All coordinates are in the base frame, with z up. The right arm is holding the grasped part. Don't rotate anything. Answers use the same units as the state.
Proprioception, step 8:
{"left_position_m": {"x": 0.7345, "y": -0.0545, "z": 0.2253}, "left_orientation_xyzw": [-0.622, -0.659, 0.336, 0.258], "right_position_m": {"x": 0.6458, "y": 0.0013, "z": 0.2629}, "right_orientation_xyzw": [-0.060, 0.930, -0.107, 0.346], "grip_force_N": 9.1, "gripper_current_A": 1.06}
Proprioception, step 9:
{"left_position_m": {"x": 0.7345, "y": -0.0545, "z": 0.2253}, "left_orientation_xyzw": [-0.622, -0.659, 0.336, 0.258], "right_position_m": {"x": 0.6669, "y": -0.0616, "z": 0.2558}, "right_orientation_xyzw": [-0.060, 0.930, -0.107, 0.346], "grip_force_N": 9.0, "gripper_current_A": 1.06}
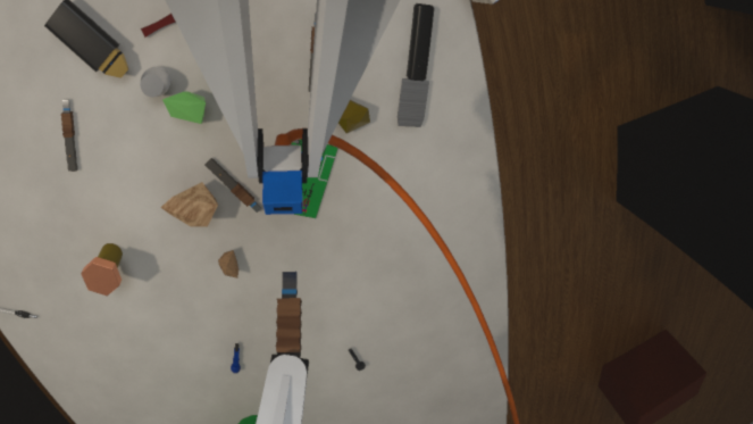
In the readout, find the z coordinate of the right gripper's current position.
0.2558 m

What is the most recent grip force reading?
9.0 N
